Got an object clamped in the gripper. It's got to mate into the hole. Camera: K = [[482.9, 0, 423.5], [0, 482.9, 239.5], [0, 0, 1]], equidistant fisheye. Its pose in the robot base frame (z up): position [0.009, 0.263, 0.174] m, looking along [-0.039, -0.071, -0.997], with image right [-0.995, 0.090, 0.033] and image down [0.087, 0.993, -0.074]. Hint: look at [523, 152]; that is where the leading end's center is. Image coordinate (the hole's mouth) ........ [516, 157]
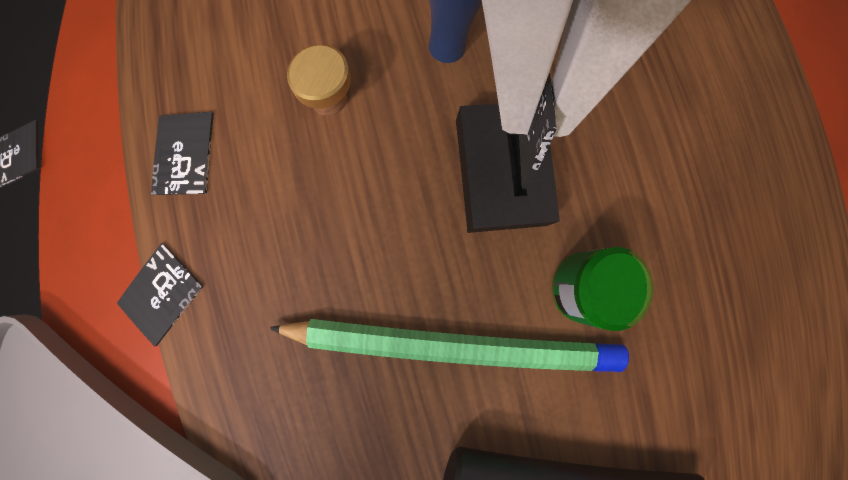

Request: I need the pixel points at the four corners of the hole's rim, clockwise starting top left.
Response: [505, 120], [517, 119], [527, 195], [515, 196]

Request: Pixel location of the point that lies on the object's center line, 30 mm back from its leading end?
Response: [546, 91]

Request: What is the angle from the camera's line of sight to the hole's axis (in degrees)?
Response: 19.1°

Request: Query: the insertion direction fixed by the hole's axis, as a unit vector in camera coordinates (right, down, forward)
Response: [-0.03, 0.07, 1.00]

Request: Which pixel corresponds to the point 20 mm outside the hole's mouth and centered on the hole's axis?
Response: [531, 140]

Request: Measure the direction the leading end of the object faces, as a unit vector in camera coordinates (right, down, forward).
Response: [-0.01, 0.33, 0.94]

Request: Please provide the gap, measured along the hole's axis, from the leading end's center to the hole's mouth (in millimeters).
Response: 18.5 mm

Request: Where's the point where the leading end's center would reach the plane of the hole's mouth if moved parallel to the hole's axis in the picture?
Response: [510, 166]

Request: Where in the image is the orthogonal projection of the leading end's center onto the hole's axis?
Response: [530, 142]

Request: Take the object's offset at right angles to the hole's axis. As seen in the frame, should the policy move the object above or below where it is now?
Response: Above

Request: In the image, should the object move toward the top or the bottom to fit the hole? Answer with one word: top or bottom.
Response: top

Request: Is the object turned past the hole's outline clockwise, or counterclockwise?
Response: clockwise

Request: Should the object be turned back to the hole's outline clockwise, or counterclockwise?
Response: counterclockwise

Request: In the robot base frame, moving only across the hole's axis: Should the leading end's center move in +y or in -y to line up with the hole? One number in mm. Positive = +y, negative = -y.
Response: -2.9

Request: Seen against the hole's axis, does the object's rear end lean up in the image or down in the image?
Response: up

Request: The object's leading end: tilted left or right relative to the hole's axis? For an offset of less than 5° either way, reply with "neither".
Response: neither

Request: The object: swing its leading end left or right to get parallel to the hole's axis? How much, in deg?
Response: left, 1.4°

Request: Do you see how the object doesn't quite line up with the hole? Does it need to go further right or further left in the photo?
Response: It needs to go further right.

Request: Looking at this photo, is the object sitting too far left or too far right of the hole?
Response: It's sitting too far left.

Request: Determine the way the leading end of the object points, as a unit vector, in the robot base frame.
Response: [0.00, 0.26, -0.96]

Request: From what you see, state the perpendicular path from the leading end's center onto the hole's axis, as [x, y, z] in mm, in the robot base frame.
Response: [-2.6, -2.9, 0.0]
